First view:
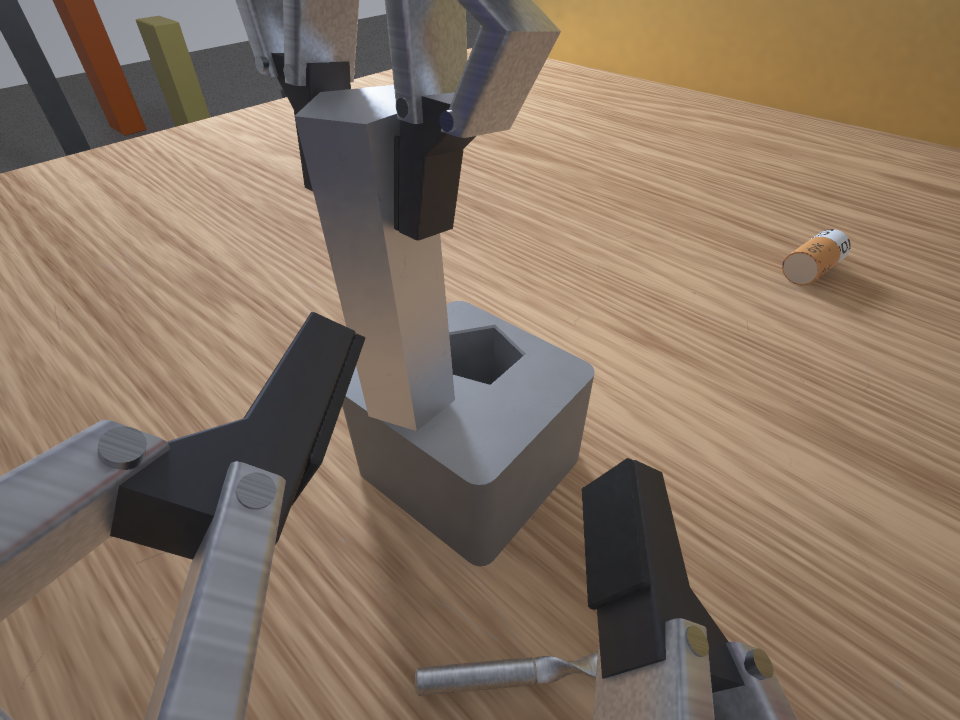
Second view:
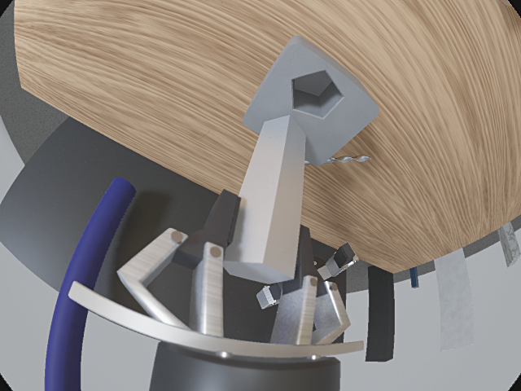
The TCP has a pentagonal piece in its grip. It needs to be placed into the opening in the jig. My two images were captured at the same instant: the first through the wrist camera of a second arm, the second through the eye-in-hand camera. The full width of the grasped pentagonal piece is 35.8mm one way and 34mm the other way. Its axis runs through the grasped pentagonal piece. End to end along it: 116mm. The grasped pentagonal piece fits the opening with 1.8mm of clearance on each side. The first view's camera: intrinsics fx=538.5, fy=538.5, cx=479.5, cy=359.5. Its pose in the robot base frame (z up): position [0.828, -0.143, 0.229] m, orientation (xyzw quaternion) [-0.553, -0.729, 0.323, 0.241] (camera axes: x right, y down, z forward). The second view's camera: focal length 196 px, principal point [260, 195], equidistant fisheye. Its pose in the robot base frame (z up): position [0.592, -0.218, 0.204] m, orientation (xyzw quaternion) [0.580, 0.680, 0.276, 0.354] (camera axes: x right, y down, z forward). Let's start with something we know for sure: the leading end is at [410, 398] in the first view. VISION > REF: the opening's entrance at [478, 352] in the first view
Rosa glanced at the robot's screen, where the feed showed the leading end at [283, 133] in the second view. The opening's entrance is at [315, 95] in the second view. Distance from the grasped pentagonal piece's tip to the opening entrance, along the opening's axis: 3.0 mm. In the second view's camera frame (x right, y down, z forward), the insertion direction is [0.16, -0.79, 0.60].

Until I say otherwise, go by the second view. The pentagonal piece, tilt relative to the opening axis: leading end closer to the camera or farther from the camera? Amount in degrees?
1 degree farther

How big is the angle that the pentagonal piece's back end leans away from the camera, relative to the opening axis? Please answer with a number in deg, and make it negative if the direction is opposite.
-1

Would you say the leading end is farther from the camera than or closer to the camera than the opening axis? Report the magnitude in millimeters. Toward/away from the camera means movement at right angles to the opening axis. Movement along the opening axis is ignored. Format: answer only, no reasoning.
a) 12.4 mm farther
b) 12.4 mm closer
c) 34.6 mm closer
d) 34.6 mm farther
d

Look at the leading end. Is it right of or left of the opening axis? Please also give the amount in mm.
25.1 mm left

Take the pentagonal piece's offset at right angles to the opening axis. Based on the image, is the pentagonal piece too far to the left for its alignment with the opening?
Yes

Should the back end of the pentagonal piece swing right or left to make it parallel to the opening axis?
Right

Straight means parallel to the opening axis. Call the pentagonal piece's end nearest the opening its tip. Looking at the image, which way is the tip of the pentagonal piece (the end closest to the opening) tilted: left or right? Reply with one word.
right
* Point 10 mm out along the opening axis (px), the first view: [478, 336]
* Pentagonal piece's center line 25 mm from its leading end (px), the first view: [402, 352]
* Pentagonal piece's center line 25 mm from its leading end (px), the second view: [279, 151]
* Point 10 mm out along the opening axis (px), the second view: [316, 100]
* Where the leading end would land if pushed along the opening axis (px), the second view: [283, 131]
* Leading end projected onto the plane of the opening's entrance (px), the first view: [411, 403]

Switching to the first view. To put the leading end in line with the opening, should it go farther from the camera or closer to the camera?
Farther

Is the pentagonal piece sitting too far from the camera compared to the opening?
No
